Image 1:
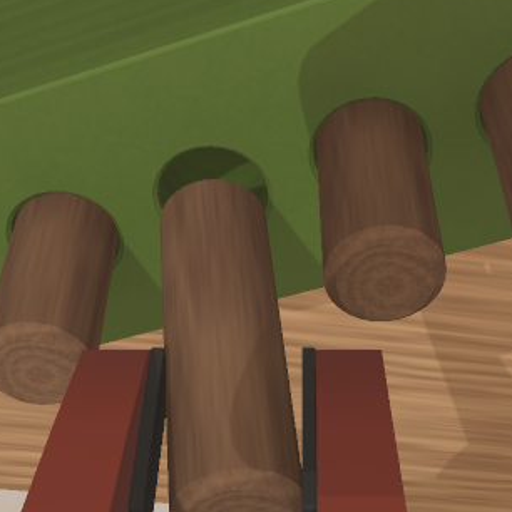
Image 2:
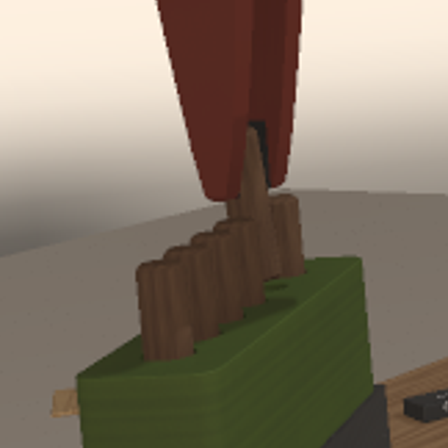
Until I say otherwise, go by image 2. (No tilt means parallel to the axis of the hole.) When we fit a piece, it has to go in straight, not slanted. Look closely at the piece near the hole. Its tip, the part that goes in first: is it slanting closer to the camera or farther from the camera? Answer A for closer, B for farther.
B

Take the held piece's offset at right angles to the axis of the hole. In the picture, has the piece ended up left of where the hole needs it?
Yes

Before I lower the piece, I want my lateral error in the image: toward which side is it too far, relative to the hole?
The left.

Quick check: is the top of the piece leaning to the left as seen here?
Yes.

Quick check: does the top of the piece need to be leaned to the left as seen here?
No.

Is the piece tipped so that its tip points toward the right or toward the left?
Its tip points toward the right.
